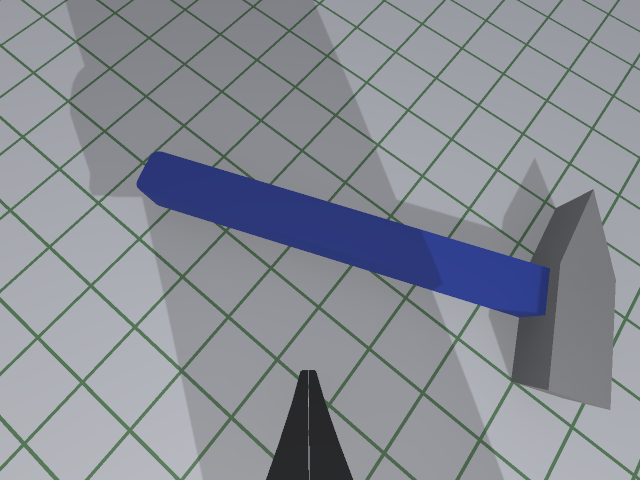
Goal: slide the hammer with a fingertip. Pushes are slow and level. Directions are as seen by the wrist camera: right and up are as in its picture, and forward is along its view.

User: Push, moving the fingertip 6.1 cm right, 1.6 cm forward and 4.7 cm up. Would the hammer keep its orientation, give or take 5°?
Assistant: No.
